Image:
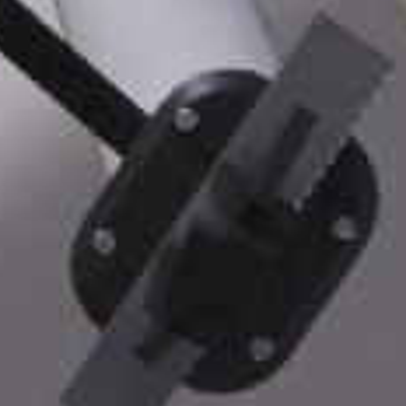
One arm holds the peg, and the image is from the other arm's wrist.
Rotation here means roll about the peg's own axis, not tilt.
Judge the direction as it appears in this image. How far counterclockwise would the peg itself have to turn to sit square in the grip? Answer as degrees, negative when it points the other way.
-15
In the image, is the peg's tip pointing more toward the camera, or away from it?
Toward
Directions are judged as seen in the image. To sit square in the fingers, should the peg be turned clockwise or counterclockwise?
Clockwise
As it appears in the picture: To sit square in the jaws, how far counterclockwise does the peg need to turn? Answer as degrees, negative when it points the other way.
-15
